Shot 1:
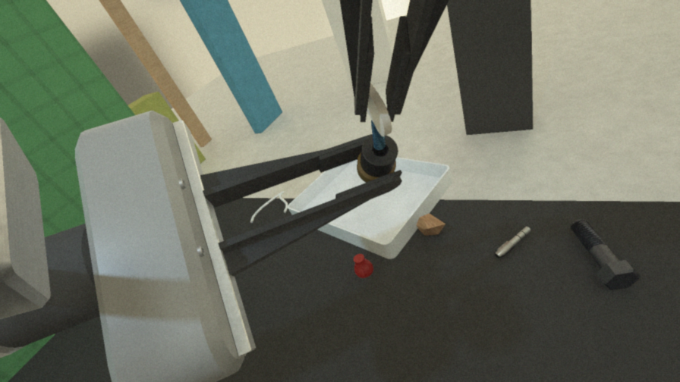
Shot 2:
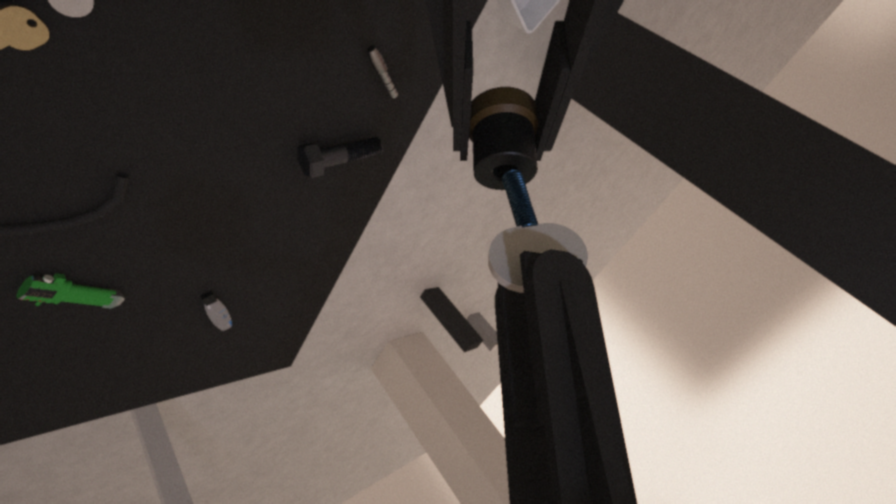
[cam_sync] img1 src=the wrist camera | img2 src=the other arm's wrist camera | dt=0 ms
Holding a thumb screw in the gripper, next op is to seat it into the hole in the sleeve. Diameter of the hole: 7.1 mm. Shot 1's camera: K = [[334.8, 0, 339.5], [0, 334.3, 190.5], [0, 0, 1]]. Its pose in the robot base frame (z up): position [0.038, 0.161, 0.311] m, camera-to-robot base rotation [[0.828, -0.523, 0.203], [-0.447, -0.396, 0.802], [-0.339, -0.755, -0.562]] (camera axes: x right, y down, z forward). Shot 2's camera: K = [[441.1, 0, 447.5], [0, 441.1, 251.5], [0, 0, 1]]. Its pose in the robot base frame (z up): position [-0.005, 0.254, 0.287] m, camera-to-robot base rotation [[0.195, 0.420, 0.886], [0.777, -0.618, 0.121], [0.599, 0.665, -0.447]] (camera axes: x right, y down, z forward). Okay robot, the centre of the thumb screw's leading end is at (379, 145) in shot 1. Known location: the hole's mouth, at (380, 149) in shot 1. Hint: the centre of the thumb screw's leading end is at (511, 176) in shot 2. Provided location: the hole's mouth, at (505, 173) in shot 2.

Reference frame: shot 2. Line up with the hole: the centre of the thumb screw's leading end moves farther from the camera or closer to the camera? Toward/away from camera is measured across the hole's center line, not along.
Closer
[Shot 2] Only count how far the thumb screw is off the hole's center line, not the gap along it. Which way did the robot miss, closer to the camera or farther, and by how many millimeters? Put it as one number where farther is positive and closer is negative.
+1 mm
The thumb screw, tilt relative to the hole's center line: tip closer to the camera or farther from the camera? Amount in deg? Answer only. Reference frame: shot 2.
Farther, 5°
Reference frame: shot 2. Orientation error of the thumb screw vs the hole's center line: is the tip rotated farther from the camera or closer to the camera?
Farther
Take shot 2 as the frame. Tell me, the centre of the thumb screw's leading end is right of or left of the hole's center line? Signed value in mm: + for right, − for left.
2
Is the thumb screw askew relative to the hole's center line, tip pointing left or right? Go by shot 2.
Left
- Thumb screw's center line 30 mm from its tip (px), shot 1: (375, 105)
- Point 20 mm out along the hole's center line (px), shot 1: (385, 128)
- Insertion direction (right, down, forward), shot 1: [-0.01, 0.36, 0.93]
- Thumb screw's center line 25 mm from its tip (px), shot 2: (534, 249)
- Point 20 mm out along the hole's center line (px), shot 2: (509, 235)
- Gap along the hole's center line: 1 mm
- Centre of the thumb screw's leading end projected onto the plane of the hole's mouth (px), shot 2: (511, 174)
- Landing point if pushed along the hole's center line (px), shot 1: (379, 145)
